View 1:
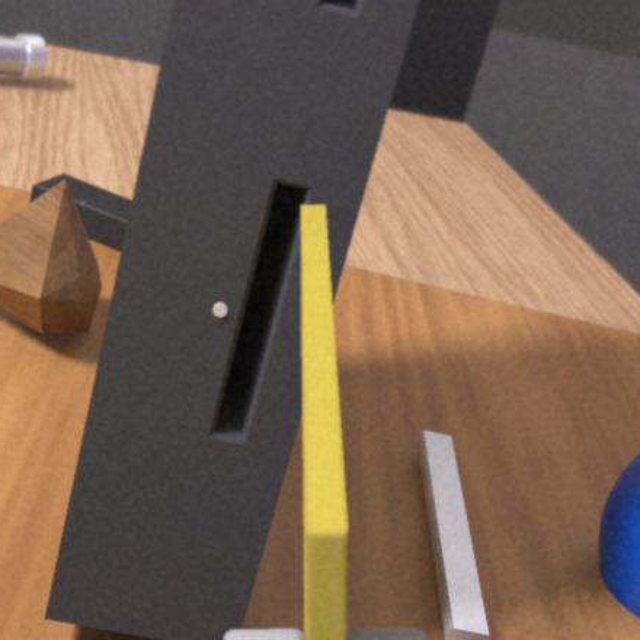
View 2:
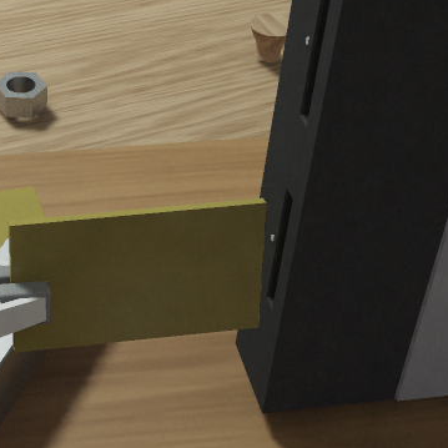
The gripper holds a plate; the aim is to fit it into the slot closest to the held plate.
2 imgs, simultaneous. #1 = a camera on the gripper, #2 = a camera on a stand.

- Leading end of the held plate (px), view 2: x=261, y=264
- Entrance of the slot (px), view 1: x=258, y=317
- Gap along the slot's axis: 7.8 mm
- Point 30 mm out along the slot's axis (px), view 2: x=177, y=260
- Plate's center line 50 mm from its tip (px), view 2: x=85, y=281
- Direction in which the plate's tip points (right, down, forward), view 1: [-0.05, -0.36, 0.93]
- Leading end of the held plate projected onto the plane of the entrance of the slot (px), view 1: x=312, y=314
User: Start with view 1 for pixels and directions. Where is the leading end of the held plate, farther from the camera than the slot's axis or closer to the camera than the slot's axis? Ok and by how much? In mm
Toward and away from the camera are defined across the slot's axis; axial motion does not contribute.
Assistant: Closer, 0.6 mm
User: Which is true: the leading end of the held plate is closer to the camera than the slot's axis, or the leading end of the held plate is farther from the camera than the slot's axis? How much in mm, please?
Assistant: Closer, 0.6 mm
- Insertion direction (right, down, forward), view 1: [-0.05, -0.36, 0.93]
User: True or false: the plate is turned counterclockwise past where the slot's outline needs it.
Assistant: True
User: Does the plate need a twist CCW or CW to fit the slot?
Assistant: It needs a 14.2° twist CW.
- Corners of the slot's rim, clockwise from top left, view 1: x=277, y=184, x=308, y=191, x=242, y=440, x=213, y=434
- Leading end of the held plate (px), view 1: x=313, y=339
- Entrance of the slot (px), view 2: x=279, y=250
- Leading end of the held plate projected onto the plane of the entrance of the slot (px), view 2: x=288, y=261
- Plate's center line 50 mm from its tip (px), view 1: x=321, y=571
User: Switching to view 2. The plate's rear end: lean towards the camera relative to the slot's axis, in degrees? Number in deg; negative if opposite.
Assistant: 0.0
